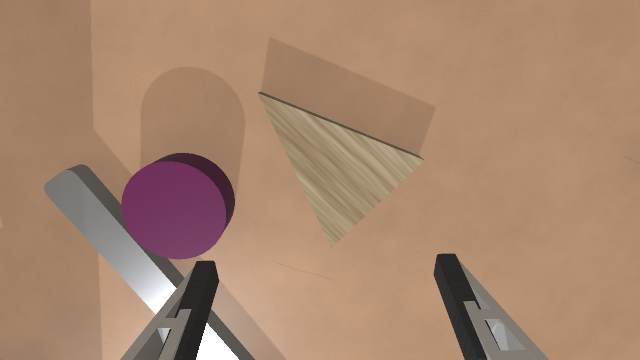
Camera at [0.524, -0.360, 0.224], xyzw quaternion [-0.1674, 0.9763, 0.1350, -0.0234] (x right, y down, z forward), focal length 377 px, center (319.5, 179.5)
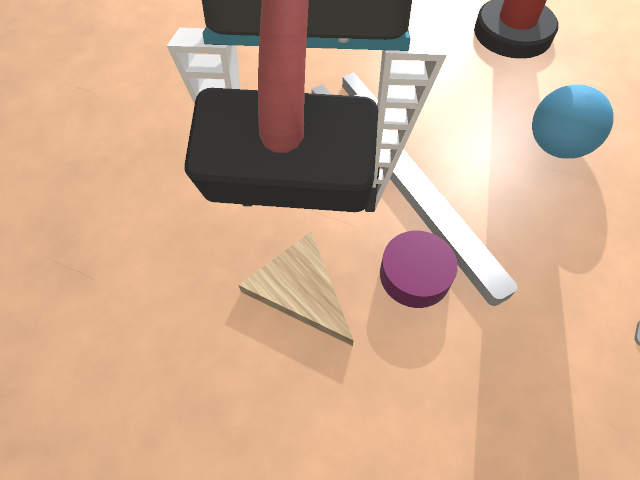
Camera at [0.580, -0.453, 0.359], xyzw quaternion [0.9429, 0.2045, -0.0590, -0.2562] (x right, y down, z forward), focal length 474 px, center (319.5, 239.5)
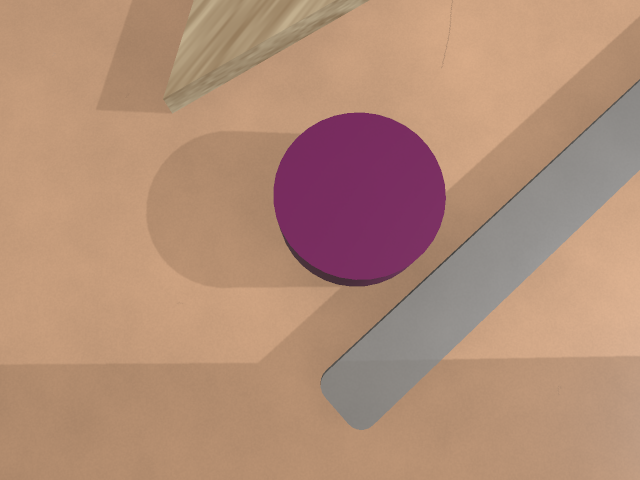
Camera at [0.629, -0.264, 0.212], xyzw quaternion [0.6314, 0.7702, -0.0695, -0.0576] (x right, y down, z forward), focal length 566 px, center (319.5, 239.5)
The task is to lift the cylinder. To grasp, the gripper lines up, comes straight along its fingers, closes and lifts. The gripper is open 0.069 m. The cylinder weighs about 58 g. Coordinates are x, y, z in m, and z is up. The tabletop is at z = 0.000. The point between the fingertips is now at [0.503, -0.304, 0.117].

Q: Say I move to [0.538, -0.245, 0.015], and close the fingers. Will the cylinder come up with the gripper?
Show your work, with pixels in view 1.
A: Open fingertips: [179, 252] and [292, 249]
Their height above the table: 0.015 m
Way in: a finger hits the cylinder at [174, 258].
Answer: No
